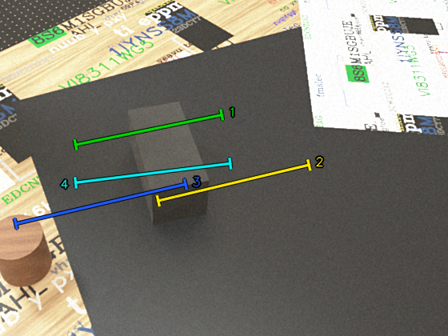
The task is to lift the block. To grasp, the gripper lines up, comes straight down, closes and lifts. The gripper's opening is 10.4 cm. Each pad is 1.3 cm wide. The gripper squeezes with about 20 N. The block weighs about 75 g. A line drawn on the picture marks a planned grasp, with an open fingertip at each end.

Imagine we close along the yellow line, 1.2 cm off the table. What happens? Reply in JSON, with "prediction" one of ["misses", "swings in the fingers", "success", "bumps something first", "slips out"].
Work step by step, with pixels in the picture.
Open fingertips: (158, 200) and (308, 164)
Way in: a finger hits the block at (151, 172).
Answer: {"prediction": "bumps something first"}
